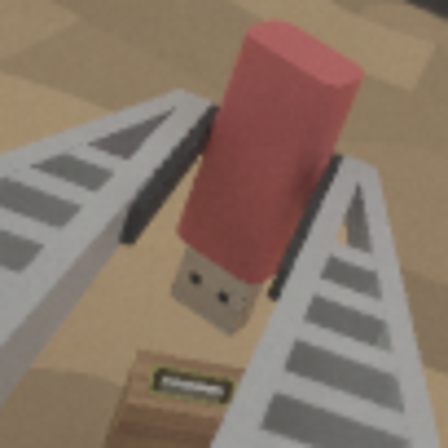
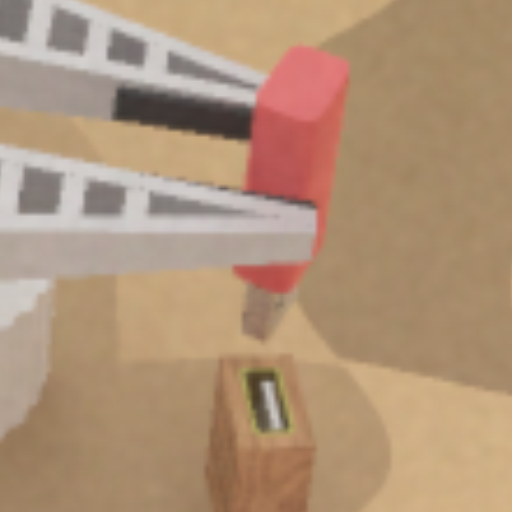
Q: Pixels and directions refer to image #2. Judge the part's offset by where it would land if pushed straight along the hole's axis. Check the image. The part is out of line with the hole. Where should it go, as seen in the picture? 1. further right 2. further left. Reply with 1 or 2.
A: 1
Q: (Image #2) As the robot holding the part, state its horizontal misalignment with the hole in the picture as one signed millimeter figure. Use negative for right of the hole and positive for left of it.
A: +1.5 mm
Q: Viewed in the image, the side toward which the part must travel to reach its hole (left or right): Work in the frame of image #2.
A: Right
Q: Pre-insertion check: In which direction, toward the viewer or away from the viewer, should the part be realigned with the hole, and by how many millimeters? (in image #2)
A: Toward the viewer, 2.1 mm
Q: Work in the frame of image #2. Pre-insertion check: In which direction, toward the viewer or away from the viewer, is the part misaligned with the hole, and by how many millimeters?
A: Away from the viewer, 2.1 mm
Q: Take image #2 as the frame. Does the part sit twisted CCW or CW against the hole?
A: It sits twisted 33.8° CW.
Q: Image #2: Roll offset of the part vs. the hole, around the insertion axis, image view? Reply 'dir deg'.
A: cw 33.8
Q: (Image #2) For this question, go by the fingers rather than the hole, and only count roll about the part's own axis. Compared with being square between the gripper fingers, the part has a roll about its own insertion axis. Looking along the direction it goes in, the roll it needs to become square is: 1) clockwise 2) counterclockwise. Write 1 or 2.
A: 2
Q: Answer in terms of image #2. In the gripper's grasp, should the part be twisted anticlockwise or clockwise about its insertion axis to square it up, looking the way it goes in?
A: Anticlockwise
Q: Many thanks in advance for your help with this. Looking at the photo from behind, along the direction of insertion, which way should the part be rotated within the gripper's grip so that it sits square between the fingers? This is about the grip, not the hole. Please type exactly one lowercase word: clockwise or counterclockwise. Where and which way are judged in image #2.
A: counterclockwise
